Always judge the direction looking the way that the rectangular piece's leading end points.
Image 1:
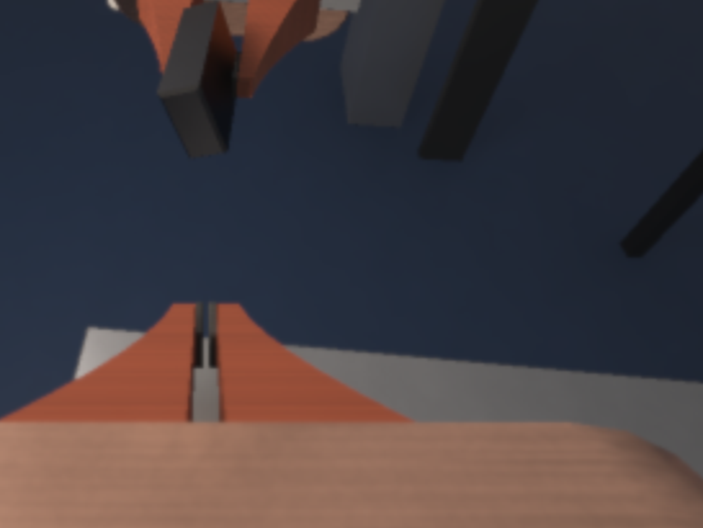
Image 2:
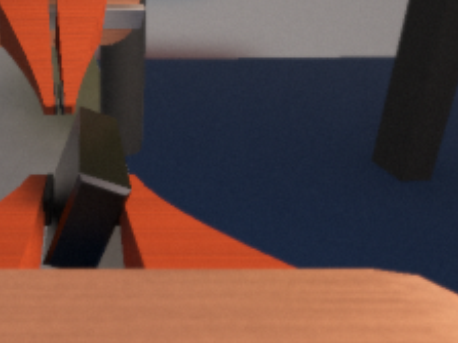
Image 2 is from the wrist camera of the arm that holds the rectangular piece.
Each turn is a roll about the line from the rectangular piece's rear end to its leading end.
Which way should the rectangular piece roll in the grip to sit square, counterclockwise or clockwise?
counterclockwise
